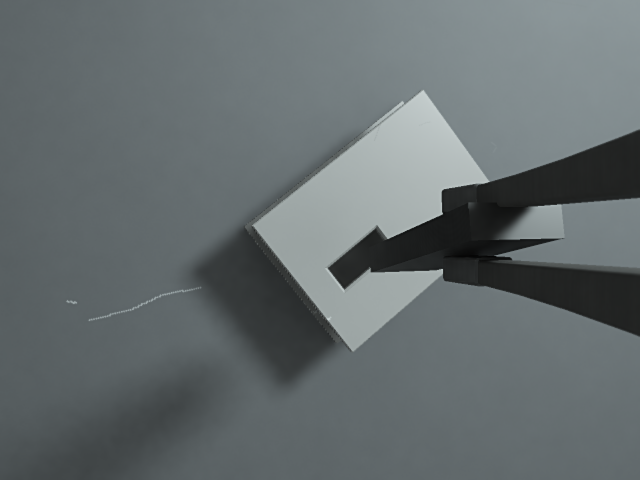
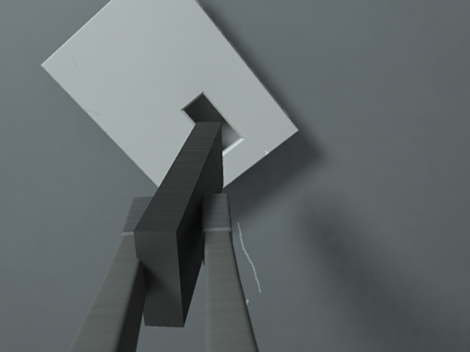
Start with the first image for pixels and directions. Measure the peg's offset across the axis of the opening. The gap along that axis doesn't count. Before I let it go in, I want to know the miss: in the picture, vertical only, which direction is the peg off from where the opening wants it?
Up

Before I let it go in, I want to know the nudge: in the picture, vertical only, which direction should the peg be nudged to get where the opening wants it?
Down

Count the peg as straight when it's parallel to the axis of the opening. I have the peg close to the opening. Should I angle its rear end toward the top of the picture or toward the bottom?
Bottom

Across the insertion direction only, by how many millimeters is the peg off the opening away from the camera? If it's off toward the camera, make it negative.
+1.5 mm

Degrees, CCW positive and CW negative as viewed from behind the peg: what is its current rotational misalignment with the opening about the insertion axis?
-37°
